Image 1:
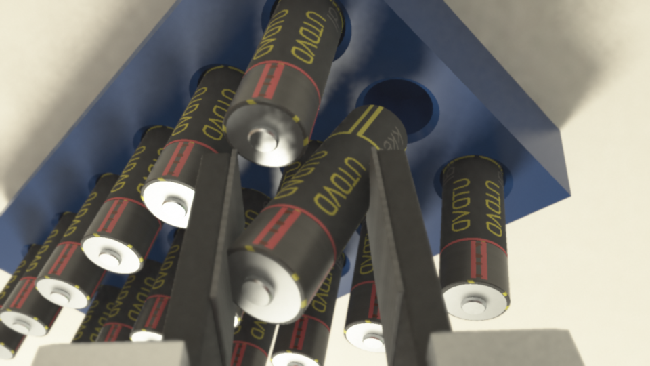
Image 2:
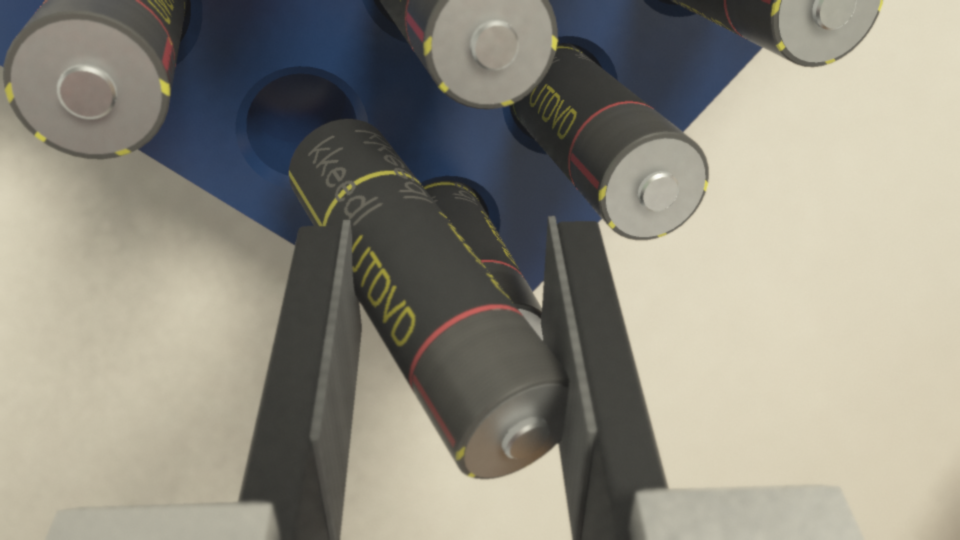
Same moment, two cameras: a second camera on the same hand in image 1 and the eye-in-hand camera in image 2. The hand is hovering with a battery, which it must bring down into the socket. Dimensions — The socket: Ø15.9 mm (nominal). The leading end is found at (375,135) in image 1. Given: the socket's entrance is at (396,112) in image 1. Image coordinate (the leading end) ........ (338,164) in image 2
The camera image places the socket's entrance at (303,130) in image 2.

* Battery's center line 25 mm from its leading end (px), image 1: (328,197)
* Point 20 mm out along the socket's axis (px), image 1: (388,174)
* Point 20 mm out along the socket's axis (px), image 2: (315,187)
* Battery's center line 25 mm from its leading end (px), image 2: (415,276)
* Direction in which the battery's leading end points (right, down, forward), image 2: [-0.47, -0.62, 0.63]
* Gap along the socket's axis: 10 mm
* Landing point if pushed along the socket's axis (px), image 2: (331,136)
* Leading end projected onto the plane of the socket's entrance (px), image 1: (380,105)
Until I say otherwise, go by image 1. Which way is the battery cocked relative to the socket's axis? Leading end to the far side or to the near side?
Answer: Far side
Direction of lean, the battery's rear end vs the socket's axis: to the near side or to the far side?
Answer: Near side
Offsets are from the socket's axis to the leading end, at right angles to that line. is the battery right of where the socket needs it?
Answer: no
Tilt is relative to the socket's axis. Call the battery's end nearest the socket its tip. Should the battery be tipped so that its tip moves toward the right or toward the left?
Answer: Its tip should move toward the left.
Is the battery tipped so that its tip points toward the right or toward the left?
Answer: Its tip points toward the right.
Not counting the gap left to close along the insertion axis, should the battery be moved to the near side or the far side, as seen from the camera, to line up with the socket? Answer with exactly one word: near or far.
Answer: far
